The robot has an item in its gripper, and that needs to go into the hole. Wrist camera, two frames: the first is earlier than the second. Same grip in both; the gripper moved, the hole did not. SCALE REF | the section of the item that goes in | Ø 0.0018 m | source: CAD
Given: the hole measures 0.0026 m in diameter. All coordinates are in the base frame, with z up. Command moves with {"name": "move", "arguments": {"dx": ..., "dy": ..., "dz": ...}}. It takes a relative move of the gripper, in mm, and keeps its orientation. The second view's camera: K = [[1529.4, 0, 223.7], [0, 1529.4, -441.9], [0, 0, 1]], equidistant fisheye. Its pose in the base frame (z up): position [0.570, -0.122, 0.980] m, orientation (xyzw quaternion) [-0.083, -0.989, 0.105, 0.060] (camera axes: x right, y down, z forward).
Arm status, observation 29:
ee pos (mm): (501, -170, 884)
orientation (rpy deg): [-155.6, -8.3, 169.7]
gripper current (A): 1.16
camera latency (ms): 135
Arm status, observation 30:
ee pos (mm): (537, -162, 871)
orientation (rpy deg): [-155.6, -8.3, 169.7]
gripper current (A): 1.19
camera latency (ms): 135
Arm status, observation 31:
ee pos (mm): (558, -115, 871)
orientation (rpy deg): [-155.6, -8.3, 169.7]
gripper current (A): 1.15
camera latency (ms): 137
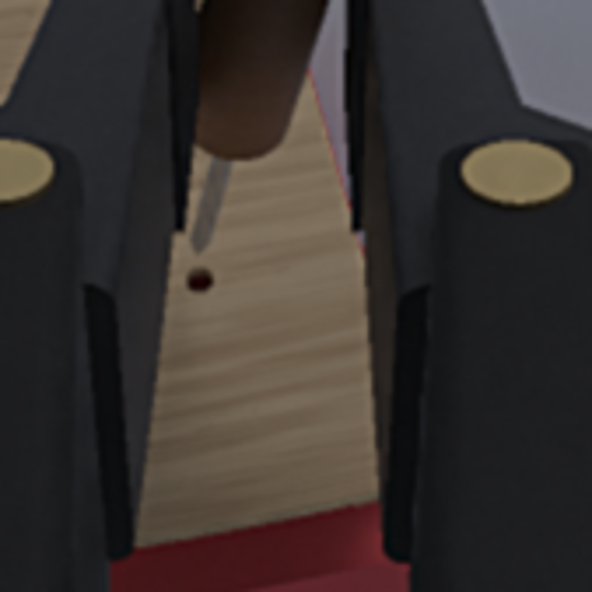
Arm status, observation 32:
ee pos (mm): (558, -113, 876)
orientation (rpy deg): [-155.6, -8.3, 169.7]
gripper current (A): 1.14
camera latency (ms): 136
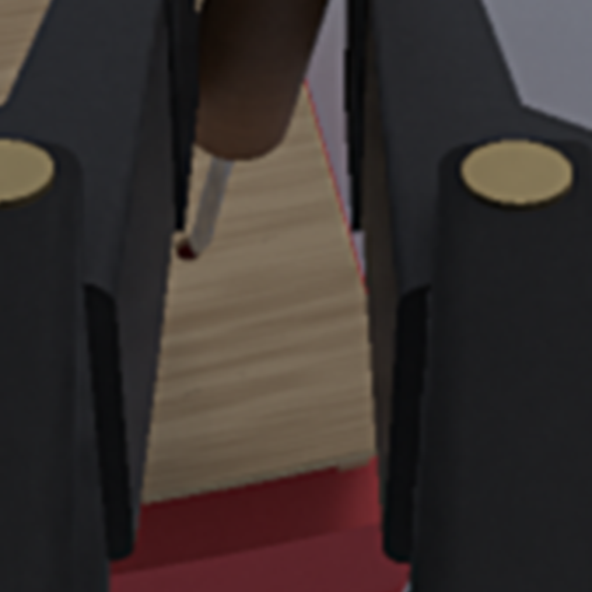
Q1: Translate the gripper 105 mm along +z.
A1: {"name": "move", "arguments": {"dx": 0, "dy": 0, "dz": 105}}
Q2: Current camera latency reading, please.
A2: 136 ms
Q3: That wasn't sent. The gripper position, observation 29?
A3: (501, -170, 884)
